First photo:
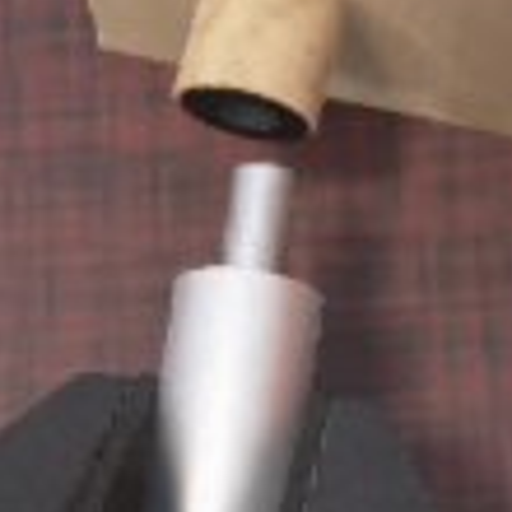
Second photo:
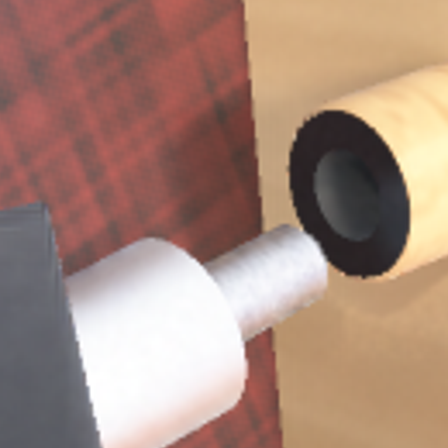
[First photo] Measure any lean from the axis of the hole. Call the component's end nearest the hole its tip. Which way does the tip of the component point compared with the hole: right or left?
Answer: Left
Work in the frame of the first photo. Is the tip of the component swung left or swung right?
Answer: It's swung left.
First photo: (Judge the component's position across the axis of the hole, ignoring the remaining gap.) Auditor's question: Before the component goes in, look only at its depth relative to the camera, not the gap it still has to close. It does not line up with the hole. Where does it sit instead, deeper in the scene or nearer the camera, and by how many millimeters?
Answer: Nearer the camera, 0.7 mm
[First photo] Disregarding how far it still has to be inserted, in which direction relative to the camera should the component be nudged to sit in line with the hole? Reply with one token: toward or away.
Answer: away
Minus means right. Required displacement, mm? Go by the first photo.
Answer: 3.0 mm
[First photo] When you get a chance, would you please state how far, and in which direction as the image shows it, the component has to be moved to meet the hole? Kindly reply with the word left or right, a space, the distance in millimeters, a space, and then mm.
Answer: left 3.0 mm
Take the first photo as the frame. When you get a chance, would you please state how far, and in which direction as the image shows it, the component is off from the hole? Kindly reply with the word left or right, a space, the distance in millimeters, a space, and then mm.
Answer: right 3.0 mm
